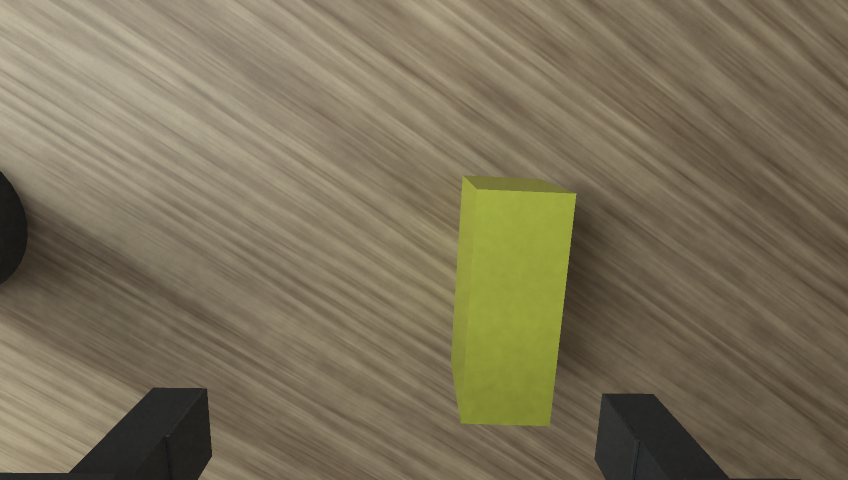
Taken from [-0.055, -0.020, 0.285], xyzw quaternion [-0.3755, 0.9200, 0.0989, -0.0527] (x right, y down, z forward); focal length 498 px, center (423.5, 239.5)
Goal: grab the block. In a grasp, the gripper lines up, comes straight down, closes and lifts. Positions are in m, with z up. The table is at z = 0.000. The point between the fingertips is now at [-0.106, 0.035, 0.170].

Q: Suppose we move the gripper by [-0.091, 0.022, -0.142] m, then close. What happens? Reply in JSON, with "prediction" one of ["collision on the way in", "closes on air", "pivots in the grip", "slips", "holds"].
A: {"prediction": "slips"}
